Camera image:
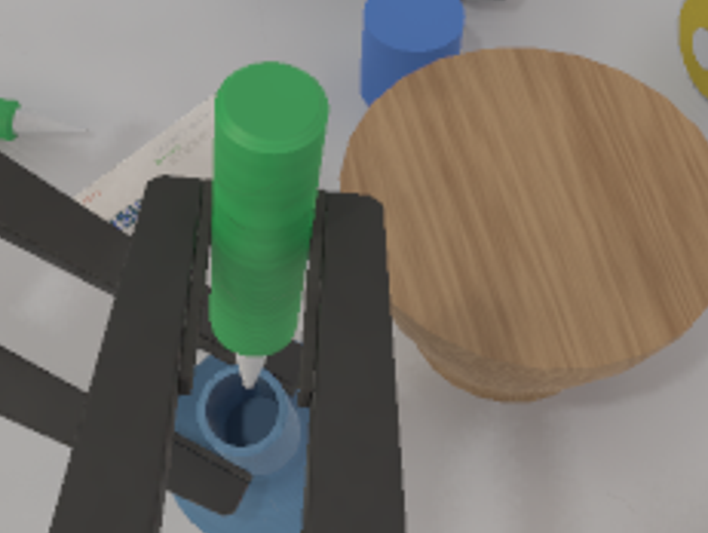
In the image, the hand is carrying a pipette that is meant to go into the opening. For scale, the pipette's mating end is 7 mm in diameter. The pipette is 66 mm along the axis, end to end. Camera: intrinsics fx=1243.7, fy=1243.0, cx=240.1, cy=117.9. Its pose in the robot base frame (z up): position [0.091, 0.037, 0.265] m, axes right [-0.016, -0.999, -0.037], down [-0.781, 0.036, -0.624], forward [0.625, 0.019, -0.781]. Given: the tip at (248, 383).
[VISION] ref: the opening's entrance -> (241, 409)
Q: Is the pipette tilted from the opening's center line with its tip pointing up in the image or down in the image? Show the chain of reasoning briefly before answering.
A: Tip at (248, 383)
50 mm back along its center line: (264, 189)
If it were straight, that would be at (183, 281)
The difference has a component of 93.4 px up in the image
At about 9.12 px/mm, that's 93.4 / 9.12 = 10.2 mm
Its back end leans asin(10.2 / 50) = 12° that way, so its tip points down in the image
Answer: Down
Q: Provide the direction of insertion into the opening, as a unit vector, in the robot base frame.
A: [0.25, -0.11, -0.96]
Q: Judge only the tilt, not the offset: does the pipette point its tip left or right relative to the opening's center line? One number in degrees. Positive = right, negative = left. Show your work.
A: Tip at (248, 383)
50 mm back along its center line: (264, 189)
If it were straight, that would be at (183, 281)
The difference has a component of 78.7 px right
At about 9.48 px/mm, that's 78.7 / 9.48 = 8.3 mm
Its back end leans asin(8.3 / 50) = 10° that way, so its tip points left
Answer: -10
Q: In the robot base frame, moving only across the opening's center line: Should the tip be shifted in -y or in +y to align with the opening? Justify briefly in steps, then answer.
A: Move right ≈ -3.6 mm, along [-0.05, -0.99, 0.10]
Move down in the image ≈ -0.1 mm, along [-0.97, 0.02, -0.25]
y: -3.6 × -0.99 + -0.1 × 0.02 = 3.6 mm
Answer: +y
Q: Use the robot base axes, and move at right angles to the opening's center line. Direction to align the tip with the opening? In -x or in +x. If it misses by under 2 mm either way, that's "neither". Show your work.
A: Move right ≈ -3.6 mm, along [-0.05, -0.99, 0.10]
Move down in the image ≈ -0.1 mm, along [-0.97, 0.02, -0.25]
x: -3.6 × -0.05 + -0.1 × -0.97 = 0.3 mm
Answer: neither
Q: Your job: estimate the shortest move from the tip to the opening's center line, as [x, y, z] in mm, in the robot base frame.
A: [0.2, 3.6, -0.3]
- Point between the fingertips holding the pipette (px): (265, 193)
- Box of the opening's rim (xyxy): [205, 372, 278, 447]
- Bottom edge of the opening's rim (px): (241, 447)
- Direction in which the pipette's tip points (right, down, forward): [-0.03, 0.58, 0.81]
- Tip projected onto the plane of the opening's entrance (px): (265, 408)
